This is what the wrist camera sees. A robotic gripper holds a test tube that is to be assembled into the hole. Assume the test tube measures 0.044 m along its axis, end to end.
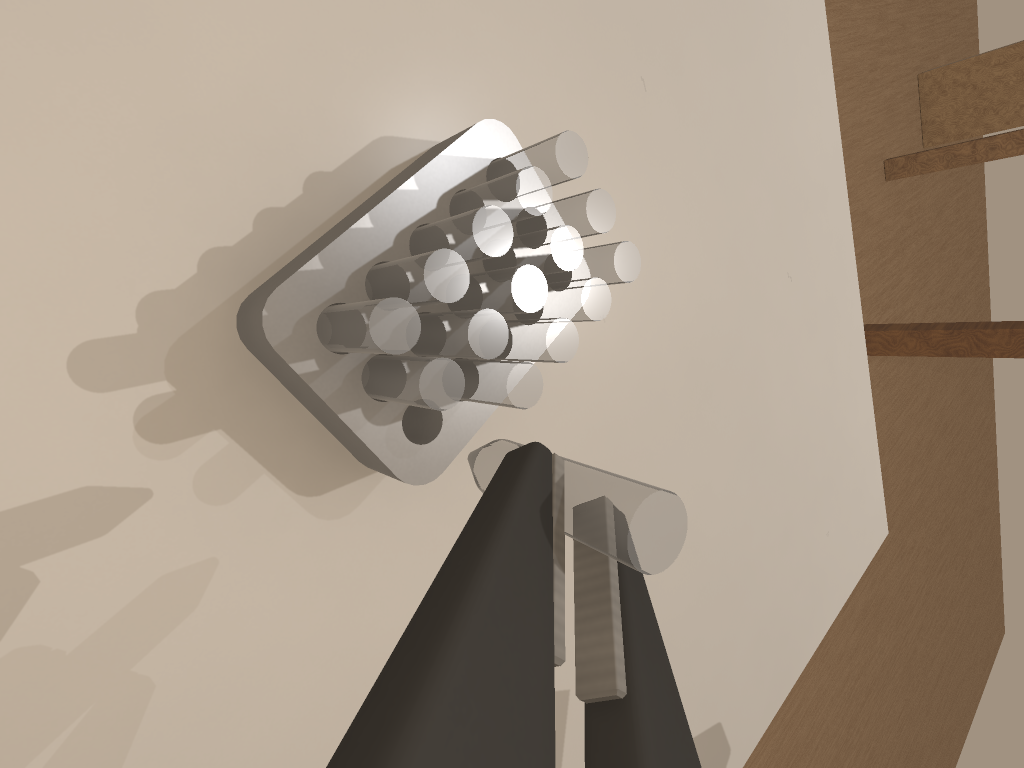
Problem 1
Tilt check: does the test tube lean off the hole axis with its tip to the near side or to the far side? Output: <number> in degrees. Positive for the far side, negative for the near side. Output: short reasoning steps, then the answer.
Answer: Tip at (473, 457)
30 mm back along its center line: (580, 500)
If it were straight, that would be at (596, 492)
The difference has a component of 12.8 px to the near side
At about 4.93 px/mm, that's 12.8 / 4.93 = 2.6 mm
Its tail end leans asin(2.6 / 30) = 5° that way, so its tip points to the far side
=> 5
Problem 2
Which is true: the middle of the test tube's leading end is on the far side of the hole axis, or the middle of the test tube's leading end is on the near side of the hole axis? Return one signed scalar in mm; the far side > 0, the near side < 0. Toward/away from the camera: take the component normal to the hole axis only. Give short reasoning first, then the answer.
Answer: Tip at (473, 457), hole at (422, 421)
Gap along the axis ≈ 30.8 mm
Pushed straight in, it lands at (395, 435)
Its miss has a component of 23.0 px to the near side
Scale that way ≈ 3.89 px/mm
Offset = 23.0 / 3.89 = 5.9 mm
=> -5.9
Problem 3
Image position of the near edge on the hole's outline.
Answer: (403, 416)
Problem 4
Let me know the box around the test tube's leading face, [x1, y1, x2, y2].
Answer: [467, 450, 479, 464]
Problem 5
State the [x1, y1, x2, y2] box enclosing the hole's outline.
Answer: [402, 399, 442, 444]
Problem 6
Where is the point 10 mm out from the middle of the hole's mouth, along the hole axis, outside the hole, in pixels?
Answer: (445, 426)
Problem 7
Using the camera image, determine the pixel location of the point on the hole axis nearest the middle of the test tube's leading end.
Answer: (504, 440)
